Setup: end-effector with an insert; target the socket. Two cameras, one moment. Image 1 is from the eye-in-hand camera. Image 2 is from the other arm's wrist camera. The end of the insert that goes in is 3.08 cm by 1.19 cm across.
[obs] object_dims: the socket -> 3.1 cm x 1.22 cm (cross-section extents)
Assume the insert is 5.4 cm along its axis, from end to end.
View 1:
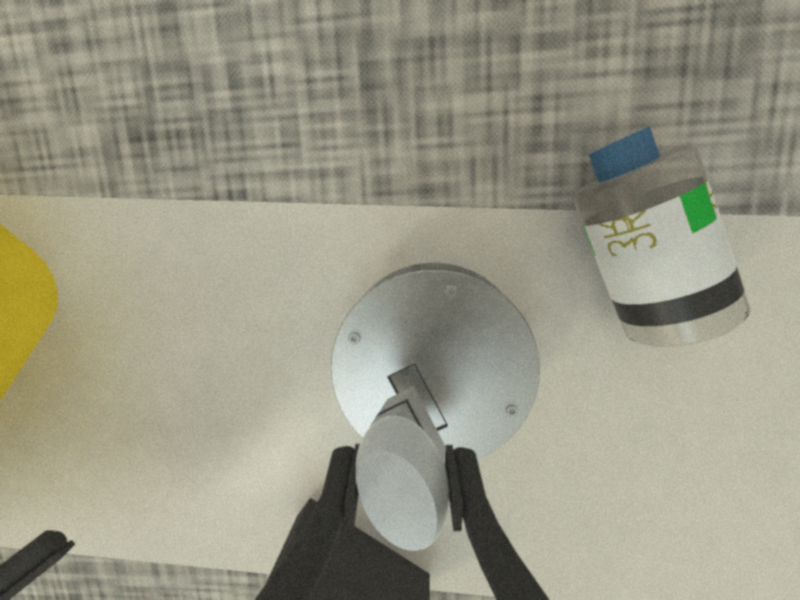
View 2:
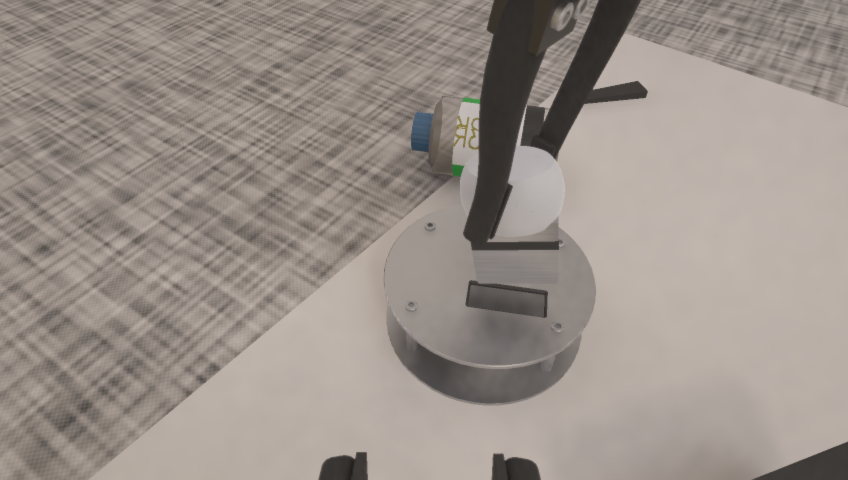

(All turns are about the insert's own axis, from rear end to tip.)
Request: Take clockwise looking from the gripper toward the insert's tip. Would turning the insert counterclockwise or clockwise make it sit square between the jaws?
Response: clockwise
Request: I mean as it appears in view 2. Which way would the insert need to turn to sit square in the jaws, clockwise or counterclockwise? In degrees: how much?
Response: 29° clockwise
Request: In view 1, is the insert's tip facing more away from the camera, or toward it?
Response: away
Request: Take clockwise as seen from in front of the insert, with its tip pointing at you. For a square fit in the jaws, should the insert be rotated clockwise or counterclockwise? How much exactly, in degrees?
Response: 29° counterclockwise
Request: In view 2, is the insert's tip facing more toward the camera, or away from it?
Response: away
